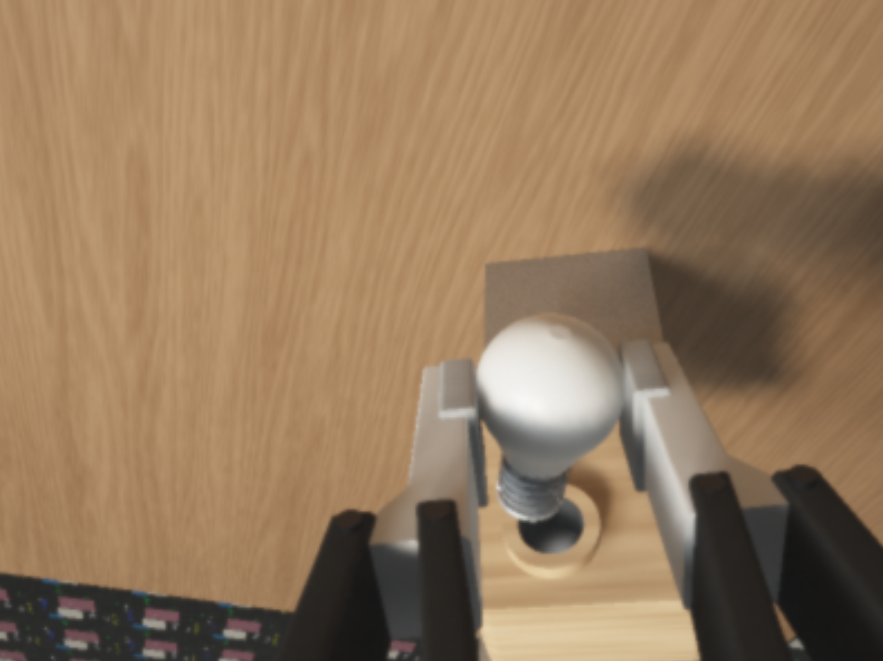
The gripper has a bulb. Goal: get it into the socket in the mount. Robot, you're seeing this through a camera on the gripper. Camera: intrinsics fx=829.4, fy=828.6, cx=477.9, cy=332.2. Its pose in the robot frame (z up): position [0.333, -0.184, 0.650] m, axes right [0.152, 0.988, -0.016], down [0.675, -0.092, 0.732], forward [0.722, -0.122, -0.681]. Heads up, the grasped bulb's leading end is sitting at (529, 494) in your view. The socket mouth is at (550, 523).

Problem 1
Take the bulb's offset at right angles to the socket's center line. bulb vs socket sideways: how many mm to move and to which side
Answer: 3.9 mm, right

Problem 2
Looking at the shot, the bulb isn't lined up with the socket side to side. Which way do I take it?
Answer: Right

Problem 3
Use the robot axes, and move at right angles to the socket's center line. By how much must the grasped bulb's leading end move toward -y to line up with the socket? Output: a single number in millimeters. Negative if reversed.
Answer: -3.7

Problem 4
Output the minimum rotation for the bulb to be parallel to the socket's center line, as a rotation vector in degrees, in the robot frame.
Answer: [0, 7, 13]

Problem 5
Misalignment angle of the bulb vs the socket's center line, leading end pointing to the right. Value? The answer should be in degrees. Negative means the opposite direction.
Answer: -14

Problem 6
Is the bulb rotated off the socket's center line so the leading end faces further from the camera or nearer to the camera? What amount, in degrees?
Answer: nearer, 5 degrees

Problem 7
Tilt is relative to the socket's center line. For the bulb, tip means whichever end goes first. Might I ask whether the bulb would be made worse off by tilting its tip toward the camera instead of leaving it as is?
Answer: Yes

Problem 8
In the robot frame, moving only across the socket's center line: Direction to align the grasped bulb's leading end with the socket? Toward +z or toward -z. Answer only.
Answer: -z

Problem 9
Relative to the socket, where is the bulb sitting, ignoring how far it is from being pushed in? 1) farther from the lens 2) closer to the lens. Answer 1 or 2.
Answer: 2

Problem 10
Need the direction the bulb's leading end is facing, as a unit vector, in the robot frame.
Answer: [0.97, -0.22, 0.11]

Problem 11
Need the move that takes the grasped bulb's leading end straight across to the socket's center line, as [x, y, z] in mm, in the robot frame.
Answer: [0.0, 3.7, -1.7]
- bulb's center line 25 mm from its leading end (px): (542, 425)
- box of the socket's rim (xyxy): [517, 495, 584, 554]
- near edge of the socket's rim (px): (556, 553)
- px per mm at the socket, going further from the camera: 3.4
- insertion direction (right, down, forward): [0.15, 0.67, 0.72]
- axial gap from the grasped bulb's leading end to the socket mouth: 17.5 mm
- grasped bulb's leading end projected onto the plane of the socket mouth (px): (536, 530)
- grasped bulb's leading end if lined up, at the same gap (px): (544, 488)
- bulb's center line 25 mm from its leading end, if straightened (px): (517, 435)
